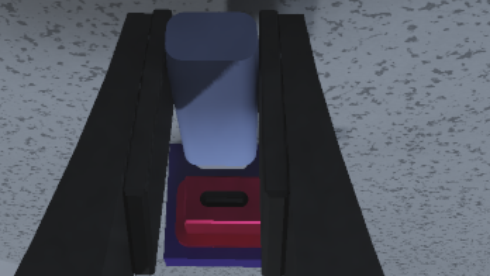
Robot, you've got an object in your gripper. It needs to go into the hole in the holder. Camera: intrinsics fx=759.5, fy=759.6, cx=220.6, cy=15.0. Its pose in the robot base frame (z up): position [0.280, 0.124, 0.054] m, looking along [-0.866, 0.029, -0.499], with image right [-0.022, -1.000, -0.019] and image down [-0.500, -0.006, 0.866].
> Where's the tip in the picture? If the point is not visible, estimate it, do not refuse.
(221, 161)
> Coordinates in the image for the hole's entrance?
(224, 198)
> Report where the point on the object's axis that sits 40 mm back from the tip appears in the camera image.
(211, 42)
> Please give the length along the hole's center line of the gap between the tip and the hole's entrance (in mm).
20.1 mm
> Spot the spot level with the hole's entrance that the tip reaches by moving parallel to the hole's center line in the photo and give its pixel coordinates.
(224, 198)
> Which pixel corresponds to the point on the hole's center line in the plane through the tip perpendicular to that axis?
(221, 161)
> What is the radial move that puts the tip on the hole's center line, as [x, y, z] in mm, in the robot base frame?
[0.0, 0.0, 0.0]
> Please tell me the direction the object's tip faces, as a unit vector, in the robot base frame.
[-1.00, -0.01, 0.00]
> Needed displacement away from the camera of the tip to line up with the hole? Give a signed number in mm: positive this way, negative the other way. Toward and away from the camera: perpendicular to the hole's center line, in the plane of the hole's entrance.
0.0
